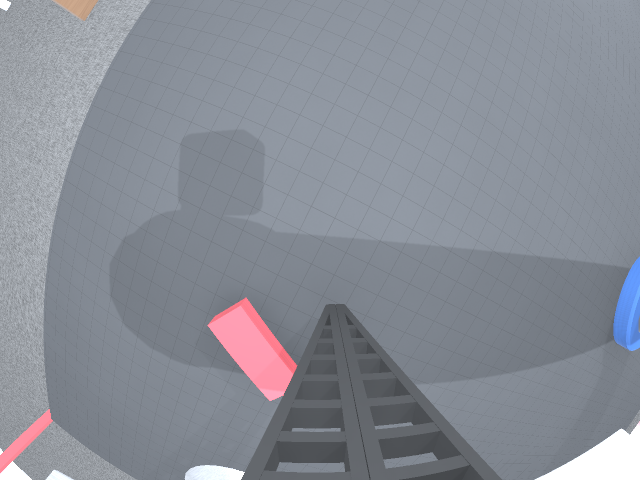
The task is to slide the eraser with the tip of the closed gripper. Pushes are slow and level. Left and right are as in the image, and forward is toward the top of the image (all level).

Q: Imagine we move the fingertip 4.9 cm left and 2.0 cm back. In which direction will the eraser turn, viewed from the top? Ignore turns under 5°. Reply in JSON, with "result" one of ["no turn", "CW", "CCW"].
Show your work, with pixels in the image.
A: The push goes from (335, 309) to (237, 343).
In the image, it goes mostly left.
The center of mass is at (257, 352).
The push's line passes above the center of mass.
Pushing left, above the center of mass, turns it counterclockwise.
Answer: {"result": "CCW"}
